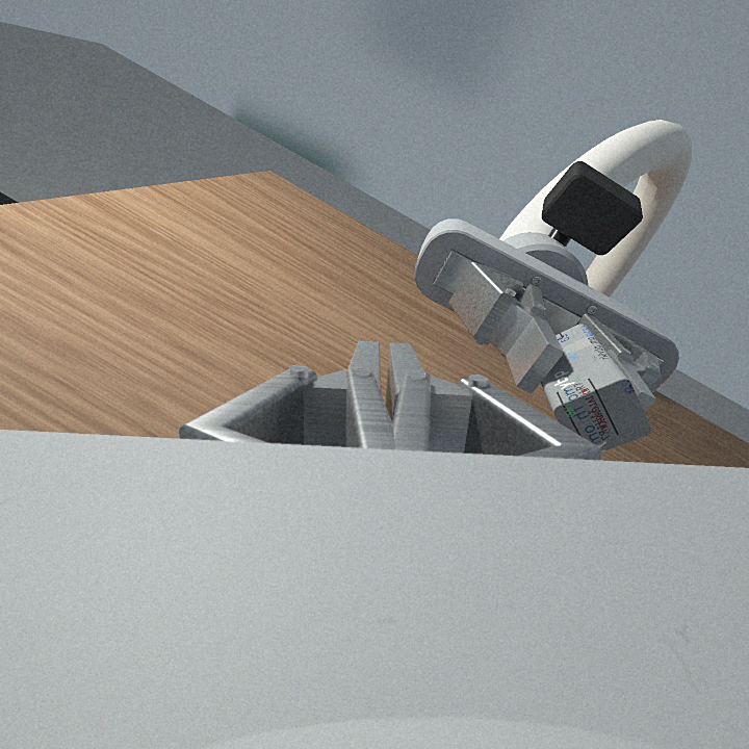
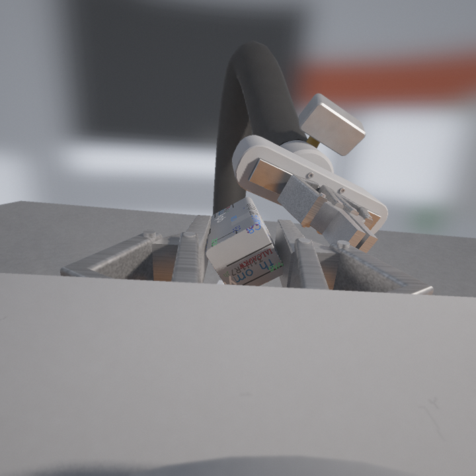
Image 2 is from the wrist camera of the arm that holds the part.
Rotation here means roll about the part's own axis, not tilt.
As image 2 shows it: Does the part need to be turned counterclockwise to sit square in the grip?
no
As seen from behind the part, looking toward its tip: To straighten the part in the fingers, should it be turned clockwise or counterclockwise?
clockwise
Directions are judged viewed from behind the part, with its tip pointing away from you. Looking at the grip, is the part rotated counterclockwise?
yes
